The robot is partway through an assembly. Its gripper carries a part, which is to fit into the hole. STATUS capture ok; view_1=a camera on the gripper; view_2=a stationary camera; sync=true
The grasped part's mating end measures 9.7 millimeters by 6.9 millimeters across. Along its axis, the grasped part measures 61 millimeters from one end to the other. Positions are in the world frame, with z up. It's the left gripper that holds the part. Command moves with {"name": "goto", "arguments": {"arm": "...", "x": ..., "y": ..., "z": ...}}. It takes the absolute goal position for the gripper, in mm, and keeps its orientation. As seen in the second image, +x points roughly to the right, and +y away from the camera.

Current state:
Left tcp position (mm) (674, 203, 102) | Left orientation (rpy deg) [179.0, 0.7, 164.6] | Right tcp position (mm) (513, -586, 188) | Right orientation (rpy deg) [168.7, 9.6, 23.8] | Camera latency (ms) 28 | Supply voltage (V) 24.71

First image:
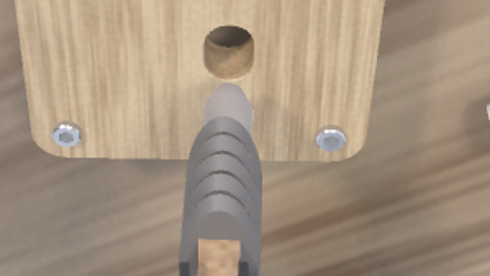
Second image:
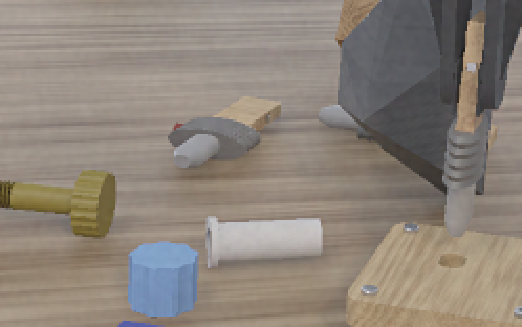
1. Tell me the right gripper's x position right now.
513
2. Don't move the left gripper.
{"name": "goto", "arguments": {"arm": "left", "x": 674, "y": 203, "z": 102}}
